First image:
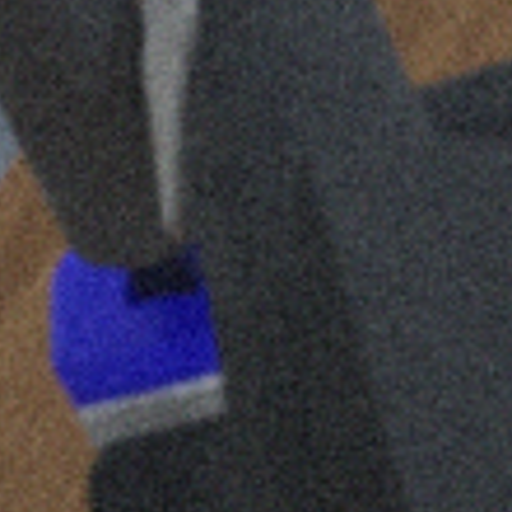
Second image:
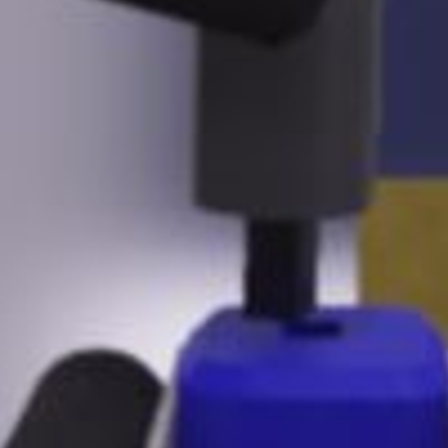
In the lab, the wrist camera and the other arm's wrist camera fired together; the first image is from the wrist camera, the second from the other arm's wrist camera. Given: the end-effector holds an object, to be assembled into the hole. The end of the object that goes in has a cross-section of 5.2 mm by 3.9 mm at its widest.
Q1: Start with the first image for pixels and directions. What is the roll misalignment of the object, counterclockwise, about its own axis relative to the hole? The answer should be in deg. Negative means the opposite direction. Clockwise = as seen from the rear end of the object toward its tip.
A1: -17
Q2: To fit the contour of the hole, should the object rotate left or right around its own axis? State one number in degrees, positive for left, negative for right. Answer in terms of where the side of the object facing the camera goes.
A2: -17
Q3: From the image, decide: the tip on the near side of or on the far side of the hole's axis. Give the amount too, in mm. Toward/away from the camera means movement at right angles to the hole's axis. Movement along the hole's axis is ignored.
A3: near side, 2.6 mm
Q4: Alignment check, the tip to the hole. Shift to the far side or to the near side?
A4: far side
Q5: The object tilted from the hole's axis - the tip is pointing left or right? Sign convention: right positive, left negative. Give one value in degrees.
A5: -1
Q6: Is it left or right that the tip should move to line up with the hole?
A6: left
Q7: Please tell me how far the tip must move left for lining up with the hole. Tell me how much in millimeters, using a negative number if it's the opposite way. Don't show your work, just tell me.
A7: 1.3
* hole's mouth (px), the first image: (156, 279)
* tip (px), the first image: (174, 280)
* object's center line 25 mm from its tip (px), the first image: (66, 46)
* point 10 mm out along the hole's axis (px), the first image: (115, 194)
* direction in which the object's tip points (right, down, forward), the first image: [0.39, 0.77, 0.50]
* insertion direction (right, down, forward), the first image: [0.39, 0.76, 0.51]
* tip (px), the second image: (280, 313)
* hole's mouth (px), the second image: (311, 328)
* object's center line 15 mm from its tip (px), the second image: (286, 98)
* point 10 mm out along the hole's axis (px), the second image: (314, 187)
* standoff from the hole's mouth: 1.5 mm
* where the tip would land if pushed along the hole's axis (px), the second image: (279, 334)
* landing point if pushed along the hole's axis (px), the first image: (180, 292)
